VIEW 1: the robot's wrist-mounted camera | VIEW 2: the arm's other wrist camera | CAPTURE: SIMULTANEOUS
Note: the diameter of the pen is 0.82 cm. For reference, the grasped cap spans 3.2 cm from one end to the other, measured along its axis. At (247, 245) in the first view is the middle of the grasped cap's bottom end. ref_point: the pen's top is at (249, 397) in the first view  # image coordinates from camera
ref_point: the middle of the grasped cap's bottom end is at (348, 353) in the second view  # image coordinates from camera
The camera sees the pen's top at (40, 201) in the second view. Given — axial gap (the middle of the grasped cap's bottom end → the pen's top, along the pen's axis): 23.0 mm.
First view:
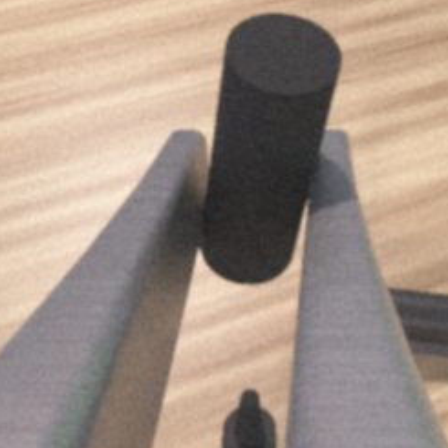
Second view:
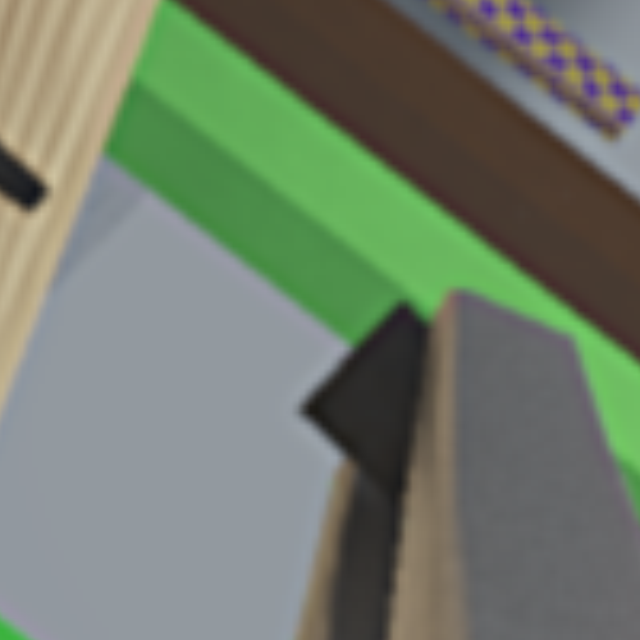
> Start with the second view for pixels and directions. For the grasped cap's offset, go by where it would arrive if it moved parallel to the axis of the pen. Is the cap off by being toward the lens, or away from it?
Away from the lens, 5.6 mm.
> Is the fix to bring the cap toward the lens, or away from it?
Toward the lens, 5.6 mm.
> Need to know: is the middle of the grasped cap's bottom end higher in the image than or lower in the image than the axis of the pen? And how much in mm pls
Higher, 4.8 mm
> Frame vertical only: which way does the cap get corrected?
Toward the bottom
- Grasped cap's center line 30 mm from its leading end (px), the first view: (281, 67)
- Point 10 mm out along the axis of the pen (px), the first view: (250, 358)
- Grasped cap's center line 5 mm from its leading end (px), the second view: (398, 400)
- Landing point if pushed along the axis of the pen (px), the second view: (96, 157)
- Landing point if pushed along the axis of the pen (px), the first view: (246, 346)
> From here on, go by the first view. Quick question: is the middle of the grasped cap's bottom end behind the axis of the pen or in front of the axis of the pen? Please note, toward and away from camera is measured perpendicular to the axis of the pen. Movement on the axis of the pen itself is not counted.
Behind
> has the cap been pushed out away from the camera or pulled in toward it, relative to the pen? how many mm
pushed out away from the camera, 7.4 mm
